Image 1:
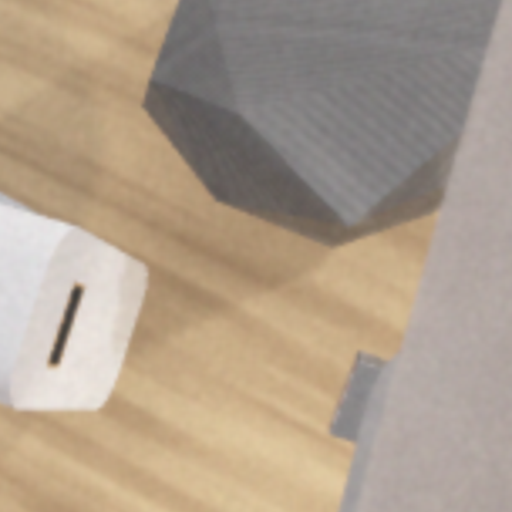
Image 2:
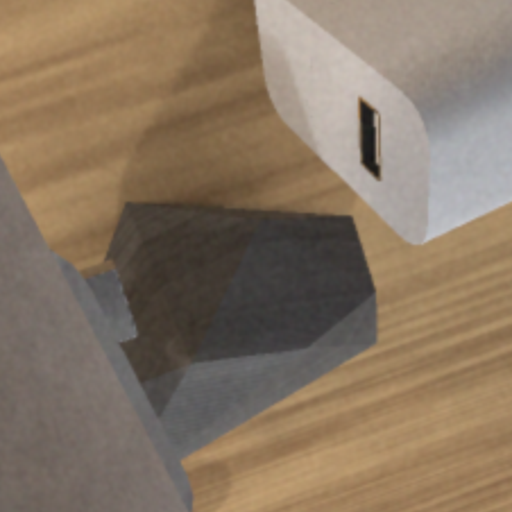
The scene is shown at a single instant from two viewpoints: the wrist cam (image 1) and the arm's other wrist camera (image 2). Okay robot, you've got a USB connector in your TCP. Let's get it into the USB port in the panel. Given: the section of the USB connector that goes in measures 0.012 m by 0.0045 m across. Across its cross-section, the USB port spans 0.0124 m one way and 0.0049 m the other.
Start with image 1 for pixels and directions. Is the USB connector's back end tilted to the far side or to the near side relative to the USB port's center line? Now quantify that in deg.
11° to the far side

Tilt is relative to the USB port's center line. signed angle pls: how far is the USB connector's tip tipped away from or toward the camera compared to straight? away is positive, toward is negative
-11°

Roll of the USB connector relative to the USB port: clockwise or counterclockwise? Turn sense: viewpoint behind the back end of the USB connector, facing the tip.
counterclockwise

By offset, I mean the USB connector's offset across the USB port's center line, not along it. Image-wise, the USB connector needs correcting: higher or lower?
Lower

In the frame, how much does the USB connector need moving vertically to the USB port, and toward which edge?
3.7 mm, toward the bottom edge

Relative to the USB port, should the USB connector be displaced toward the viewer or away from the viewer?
Away from the viewer

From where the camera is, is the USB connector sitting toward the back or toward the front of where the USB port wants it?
front
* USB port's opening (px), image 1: [65, 325]
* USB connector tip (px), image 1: [342, 392]
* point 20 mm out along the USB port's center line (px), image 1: [186, 366]
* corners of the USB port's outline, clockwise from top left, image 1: [74, 284], [84, 288], [58, 365], [47, 364]
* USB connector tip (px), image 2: [125, 297]
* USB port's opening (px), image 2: [369, 139]
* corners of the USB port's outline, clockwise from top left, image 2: [359, 98], [378, 114], [379, 179], [362, 163]
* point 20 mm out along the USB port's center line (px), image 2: [248, 198]
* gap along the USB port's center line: 43.2 mm
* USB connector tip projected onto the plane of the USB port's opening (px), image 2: [385, 172]
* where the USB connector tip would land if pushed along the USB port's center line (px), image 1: [65, 298]

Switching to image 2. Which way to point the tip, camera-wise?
Away from the camera.
